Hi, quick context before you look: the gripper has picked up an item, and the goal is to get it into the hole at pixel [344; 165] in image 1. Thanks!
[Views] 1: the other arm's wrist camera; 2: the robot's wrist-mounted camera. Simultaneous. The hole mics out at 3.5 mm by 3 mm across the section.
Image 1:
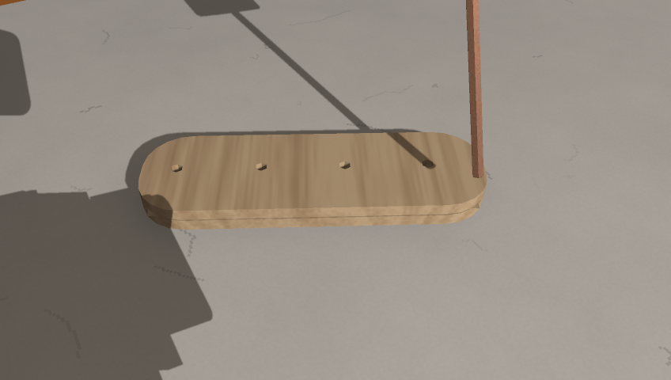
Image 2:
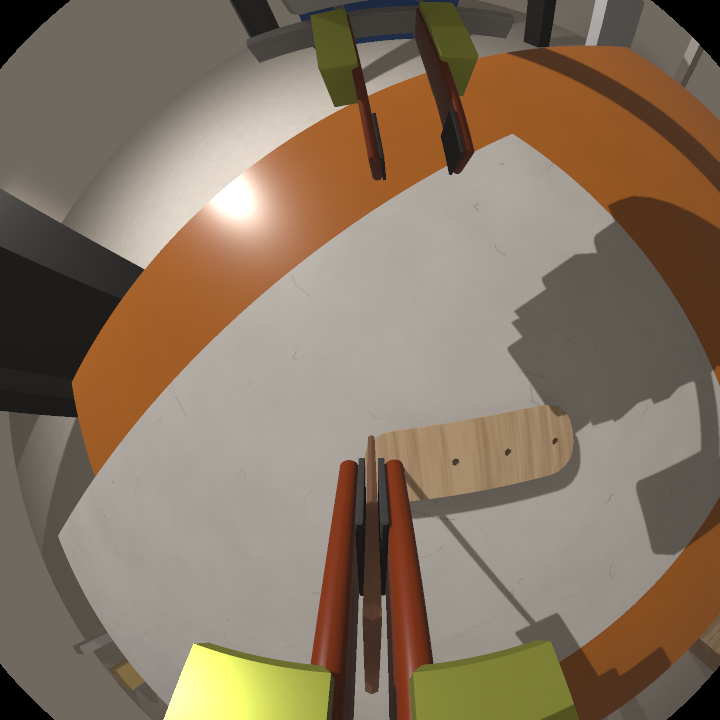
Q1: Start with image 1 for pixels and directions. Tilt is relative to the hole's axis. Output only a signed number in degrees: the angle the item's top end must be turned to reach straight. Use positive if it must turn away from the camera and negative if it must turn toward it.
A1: -13.0

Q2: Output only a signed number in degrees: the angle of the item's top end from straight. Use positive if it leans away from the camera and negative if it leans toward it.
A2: 13.0

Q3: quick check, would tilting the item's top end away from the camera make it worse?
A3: yes

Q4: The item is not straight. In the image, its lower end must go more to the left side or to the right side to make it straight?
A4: left

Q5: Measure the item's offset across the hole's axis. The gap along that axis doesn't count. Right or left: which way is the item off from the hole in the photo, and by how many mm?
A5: Right, 35 mm

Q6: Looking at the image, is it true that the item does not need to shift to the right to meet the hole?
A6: Yes

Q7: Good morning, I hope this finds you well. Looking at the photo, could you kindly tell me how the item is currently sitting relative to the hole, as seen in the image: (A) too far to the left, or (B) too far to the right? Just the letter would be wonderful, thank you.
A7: B

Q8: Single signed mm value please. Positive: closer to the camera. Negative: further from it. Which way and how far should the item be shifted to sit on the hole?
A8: -9
